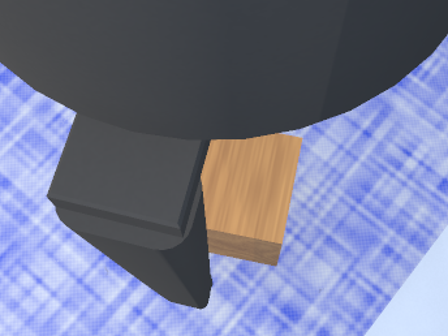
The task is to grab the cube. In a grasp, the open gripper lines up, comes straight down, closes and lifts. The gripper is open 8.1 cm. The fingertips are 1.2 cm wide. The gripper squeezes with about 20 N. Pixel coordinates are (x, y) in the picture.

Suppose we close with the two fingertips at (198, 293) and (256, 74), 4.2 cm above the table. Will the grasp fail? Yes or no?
Yes
